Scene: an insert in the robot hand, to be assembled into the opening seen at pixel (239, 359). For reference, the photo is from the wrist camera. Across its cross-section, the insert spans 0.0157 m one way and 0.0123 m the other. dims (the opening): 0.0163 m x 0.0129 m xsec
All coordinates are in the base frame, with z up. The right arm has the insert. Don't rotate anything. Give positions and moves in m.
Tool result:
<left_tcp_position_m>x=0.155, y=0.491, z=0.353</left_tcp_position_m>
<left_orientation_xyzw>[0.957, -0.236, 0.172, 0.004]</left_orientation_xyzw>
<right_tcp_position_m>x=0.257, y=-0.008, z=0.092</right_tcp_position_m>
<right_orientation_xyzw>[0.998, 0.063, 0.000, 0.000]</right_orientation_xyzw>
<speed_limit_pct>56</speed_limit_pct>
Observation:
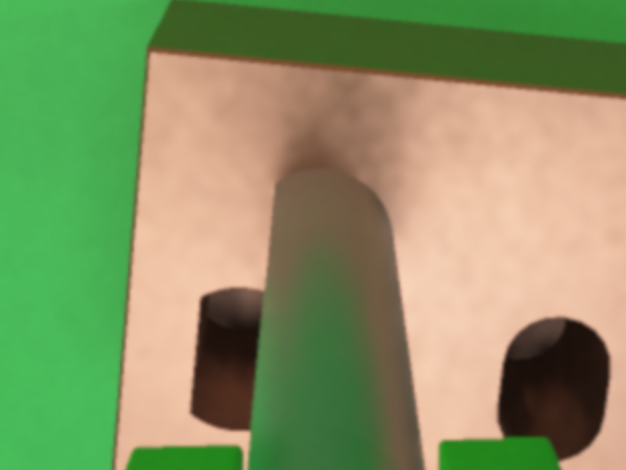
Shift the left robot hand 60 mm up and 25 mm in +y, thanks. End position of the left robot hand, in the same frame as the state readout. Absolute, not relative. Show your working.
Now at x=0.155, y=0.491, z=0.353
Move by x=0.000, y=0.025, z=0.060
x: 0.155 + 0.000 = 0.155
y: 0.491 + 0.025 = 0.516
z: 0.353 + 0.060 = 0.413
Final answer: x=0.155, y=0.516, z=0.413
